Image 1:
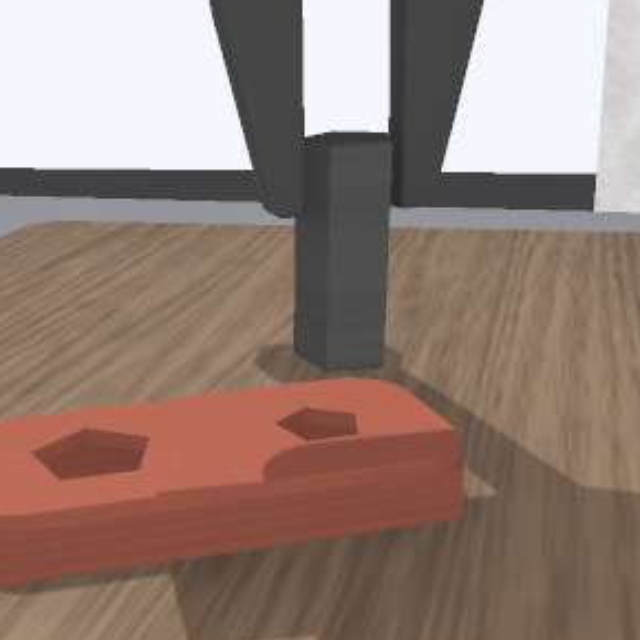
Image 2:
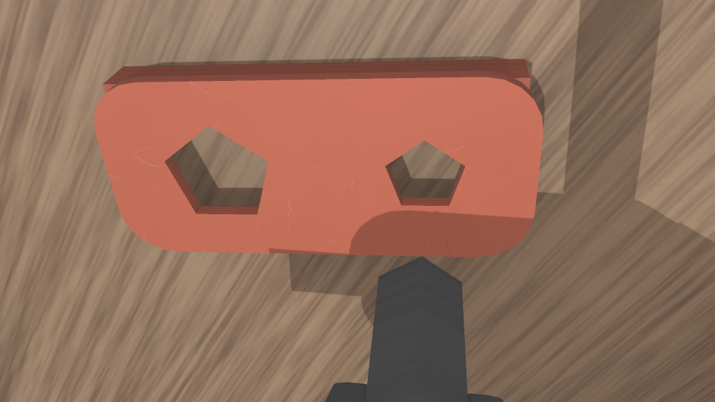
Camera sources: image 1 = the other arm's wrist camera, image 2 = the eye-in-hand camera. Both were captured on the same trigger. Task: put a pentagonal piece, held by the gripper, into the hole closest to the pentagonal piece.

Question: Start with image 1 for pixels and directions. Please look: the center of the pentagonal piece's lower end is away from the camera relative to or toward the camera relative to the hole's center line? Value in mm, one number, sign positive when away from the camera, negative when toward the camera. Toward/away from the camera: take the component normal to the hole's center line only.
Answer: -16.4

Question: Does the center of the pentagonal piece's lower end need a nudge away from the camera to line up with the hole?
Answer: Yes

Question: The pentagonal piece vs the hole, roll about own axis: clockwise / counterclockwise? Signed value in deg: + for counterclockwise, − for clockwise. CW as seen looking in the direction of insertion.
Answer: -4

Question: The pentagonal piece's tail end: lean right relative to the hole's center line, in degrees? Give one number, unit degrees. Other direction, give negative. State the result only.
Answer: 1

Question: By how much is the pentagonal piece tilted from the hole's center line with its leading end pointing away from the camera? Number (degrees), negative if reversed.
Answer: 2

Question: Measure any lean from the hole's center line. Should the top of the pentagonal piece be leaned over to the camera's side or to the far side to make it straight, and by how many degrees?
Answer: To the far side, 2 degrees.
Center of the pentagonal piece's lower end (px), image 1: [342, 356]
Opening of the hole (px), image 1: [319, 423]
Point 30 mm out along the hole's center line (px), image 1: [318, 301]
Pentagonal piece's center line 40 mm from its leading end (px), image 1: [347, 170]
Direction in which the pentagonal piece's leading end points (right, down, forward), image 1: [0.05, 0.95, 0.32]
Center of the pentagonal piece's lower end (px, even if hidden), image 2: [419, 287]
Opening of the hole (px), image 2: [425, 177]
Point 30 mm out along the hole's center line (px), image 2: [421, 247]
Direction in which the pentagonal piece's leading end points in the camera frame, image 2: [0.10, -0.57, 0.81]
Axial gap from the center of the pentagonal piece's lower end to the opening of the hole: 22.5 mm
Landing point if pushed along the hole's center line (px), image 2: [421, 232]
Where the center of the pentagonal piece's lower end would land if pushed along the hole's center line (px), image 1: [343, 453]
